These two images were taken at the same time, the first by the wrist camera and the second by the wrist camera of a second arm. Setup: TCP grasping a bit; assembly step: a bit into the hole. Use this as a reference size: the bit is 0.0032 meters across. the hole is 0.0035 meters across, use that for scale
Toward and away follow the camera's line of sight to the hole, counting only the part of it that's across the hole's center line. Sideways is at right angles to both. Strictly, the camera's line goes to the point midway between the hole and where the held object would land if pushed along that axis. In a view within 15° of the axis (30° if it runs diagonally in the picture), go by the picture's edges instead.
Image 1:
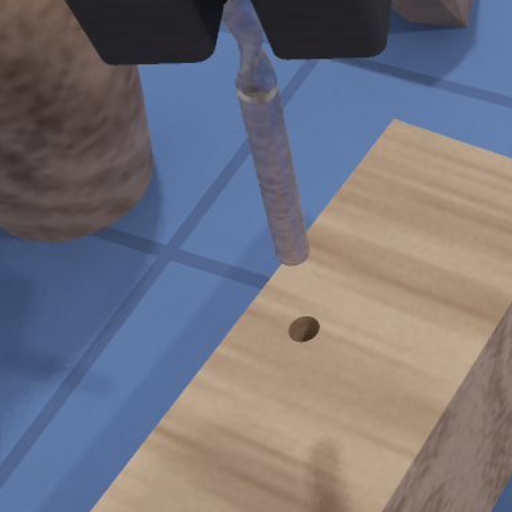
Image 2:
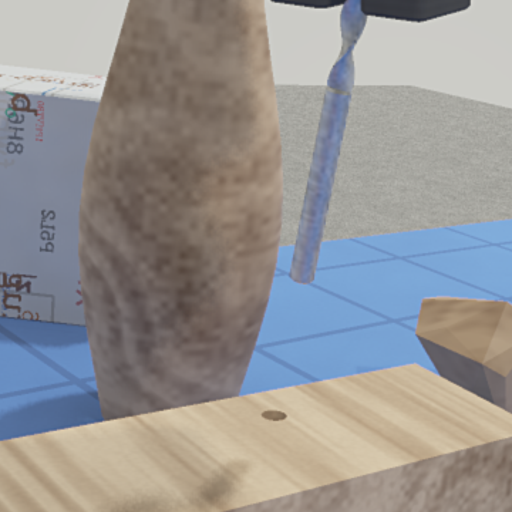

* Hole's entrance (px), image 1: (304, 329)
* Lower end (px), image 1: (293, 253)
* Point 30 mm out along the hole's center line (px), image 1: (225, 153)
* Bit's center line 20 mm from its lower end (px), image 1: (265, 125)
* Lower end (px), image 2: (301, 279)
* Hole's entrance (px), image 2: (274, 415)
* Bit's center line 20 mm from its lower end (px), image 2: (331, 129)
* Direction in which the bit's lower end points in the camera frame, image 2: [-0.21, 0.92, 0.33]
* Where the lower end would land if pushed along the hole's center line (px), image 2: (285, 438)
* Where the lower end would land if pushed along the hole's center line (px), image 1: (342, 369)

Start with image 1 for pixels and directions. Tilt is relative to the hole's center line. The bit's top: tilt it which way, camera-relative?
Away from the camera.

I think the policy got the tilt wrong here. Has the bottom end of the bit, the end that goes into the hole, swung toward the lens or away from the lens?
away

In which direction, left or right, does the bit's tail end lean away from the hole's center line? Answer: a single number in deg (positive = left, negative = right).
-5

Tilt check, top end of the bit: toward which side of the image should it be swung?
Left

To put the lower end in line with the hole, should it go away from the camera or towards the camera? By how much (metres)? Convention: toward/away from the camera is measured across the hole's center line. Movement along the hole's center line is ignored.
0.0071 m away
